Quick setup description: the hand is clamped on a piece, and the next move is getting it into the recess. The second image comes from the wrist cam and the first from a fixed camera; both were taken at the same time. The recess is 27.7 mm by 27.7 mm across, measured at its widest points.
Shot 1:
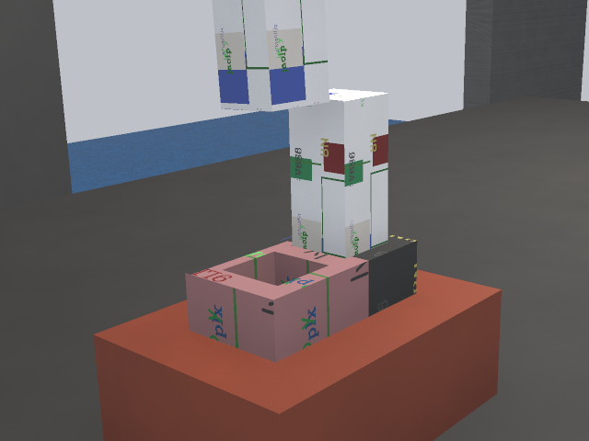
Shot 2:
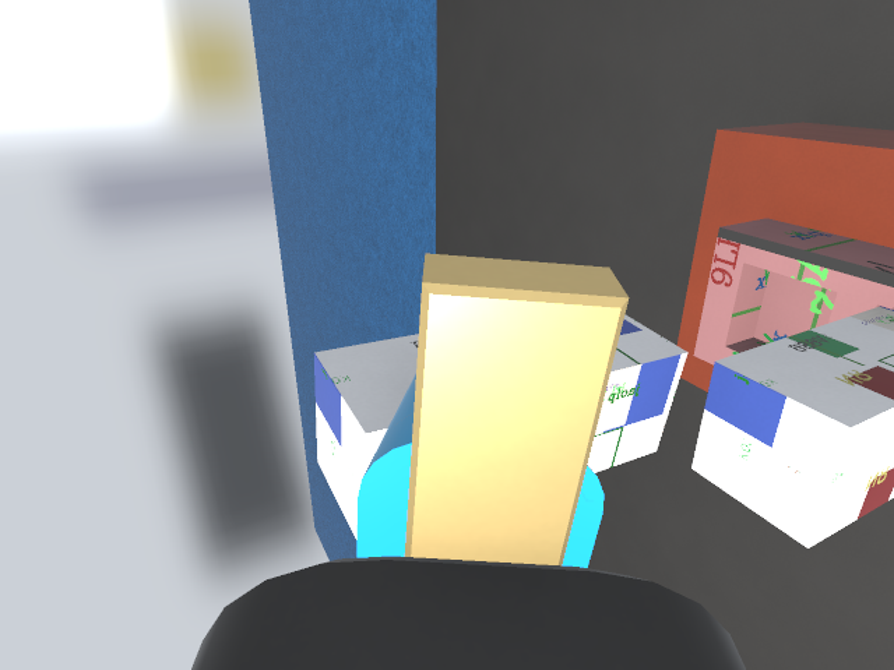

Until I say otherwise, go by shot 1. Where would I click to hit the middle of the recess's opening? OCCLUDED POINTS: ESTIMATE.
(275, 267)
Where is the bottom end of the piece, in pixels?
(275, 105)
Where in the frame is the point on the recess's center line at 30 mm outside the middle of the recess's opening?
(273, 187)
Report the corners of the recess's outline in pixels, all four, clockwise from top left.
(222, 269), (274, 251), (329, 265), (277, 286)
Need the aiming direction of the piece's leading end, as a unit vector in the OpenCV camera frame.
[0.06, 0.97, 0.24]
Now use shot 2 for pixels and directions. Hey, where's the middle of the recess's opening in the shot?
(775, 322)
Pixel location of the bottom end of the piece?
(629, 374)
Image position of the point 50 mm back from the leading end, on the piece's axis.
(446, 421)
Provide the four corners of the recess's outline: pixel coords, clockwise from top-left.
(743, 262), (837, 292), (809, 384), (724, 346)
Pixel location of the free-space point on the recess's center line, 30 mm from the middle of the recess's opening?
(703, 344)
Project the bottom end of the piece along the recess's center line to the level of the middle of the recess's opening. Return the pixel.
(784, 325)
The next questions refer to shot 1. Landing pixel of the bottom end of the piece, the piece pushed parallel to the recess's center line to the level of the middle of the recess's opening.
(280, 265)
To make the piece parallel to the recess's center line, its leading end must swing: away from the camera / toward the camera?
away
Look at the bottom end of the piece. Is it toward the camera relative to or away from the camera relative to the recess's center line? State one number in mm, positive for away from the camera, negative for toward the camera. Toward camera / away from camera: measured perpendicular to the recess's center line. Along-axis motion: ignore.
1.9
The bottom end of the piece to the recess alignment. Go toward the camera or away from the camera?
toward
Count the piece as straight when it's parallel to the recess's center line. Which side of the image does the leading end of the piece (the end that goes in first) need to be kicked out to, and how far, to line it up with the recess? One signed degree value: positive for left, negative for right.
2°
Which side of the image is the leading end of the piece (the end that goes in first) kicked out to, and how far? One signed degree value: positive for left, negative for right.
-2°
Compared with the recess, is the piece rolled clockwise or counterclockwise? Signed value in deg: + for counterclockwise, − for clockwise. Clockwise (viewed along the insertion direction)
-5
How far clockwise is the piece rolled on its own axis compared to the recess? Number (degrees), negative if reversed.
5
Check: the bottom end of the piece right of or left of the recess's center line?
right
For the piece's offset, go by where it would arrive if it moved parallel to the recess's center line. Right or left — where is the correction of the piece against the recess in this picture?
Left
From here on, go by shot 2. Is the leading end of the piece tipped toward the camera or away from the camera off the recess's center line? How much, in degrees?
away, 2°
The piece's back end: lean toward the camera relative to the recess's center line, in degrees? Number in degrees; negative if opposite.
2
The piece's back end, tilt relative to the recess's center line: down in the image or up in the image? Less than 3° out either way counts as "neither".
neither
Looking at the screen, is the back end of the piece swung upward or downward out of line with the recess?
upward
